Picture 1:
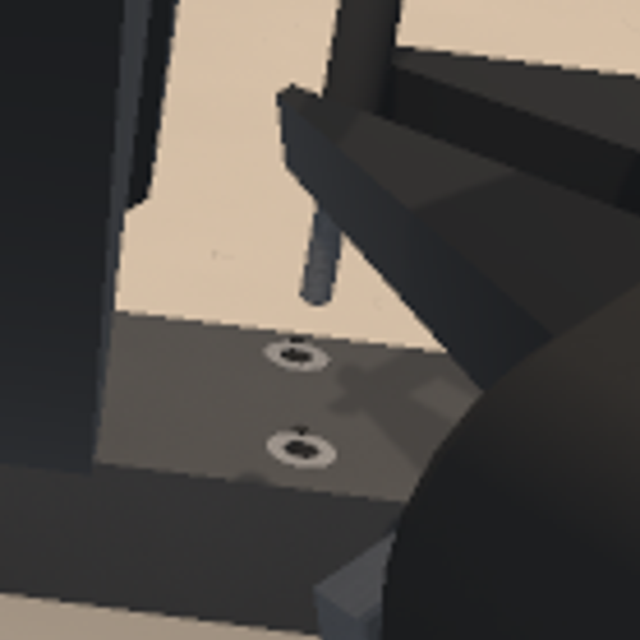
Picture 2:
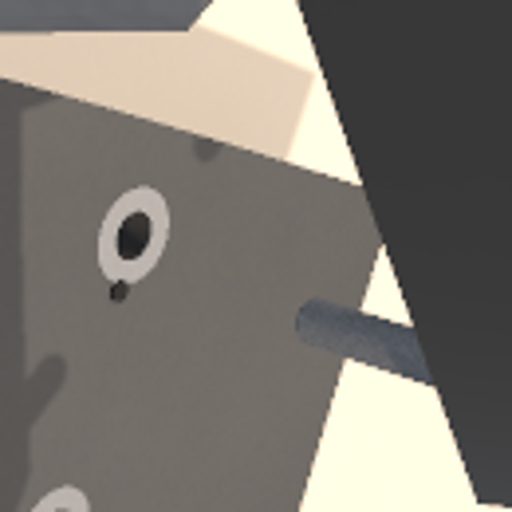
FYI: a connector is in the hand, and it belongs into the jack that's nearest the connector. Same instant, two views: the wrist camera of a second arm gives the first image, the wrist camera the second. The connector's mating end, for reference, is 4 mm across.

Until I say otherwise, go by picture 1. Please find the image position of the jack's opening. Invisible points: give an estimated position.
[301, 449]

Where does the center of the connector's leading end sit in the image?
[314, 301]

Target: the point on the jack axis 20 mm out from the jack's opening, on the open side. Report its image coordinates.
[327, 305]

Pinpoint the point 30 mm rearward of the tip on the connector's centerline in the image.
[358, 65]

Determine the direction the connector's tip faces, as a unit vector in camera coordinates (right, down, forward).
[-0.09, 0.85, 0.51]

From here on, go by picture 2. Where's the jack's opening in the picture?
[133, 235]

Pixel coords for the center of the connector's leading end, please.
[306, 319]

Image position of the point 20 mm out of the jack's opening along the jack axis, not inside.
[307, 297]

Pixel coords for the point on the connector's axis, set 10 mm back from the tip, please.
[406, 351]

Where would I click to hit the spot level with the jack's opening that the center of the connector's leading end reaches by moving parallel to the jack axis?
[138, 257]

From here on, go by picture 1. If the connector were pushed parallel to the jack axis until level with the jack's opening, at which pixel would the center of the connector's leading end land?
[290, 441]

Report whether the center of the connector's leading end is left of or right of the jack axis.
left

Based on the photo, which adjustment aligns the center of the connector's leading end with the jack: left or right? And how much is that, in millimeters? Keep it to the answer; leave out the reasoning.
right, 2 mm

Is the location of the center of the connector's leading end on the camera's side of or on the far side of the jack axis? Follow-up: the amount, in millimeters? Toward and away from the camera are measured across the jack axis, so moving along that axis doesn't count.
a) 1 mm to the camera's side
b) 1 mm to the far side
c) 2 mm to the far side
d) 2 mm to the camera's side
c

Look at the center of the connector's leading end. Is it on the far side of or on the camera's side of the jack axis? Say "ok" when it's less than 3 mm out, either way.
ok

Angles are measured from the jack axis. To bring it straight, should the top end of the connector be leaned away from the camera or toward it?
Lean it 2.3 degrees away from the camera.

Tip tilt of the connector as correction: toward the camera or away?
As correction, the tip should be tilted 2.3° toward the camera.

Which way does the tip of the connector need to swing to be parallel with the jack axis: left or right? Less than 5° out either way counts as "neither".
neither
